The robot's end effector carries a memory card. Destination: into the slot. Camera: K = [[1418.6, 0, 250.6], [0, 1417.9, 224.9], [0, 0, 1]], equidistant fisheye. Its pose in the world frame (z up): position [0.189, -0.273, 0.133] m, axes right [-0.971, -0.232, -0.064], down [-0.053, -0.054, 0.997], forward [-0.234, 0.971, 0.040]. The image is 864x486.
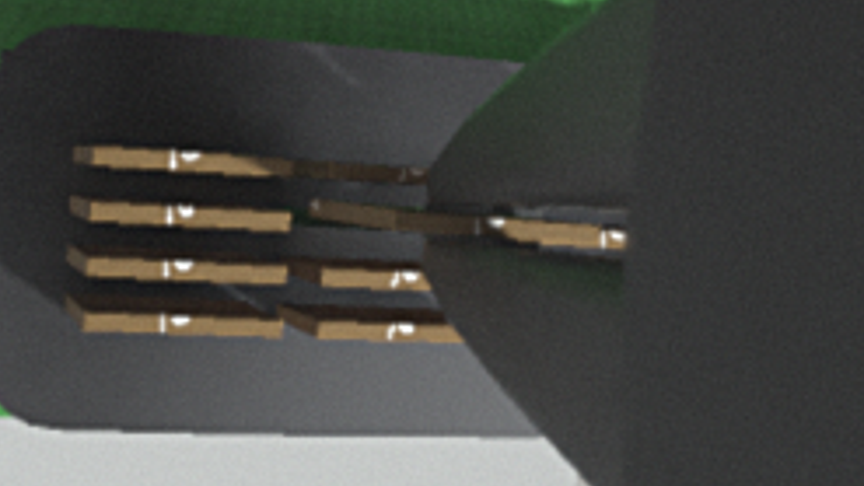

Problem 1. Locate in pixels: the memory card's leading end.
x=400, y=213

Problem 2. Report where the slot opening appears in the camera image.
x=369, y=220

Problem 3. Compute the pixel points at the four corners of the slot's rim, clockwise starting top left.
x=282, y=206, x=453, y=216, x=452, y=234, x=281, y=225

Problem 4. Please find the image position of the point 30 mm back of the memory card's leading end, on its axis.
x=492, y=226

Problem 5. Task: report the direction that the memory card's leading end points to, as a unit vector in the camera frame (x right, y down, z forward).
[-0.23, -0.05, 0.97]

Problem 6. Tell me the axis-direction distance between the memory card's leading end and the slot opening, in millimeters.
11.8 mm

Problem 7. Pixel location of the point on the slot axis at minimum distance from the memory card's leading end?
x=398, y=225

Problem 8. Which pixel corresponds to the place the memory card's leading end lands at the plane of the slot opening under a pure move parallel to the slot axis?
x=371, y=209

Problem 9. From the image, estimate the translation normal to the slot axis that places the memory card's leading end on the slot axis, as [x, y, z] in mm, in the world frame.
[0.2, 0.0, 1.5]

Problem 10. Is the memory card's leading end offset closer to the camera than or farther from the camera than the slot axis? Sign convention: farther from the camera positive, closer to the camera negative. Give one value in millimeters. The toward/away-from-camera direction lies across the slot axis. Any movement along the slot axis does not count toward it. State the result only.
0.0

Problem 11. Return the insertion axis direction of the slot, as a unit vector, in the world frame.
[0.00, 1.00, 0.00]

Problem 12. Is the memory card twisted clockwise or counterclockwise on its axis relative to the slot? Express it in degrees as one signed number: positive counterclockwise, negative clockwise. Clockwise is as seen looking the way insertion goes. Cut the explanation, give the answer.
-1

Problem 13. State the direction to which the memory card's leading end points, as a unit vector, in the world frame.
[0.00, 1.00, 0.00]

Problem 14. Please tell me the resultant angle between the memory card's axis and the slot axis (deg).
0 degrees
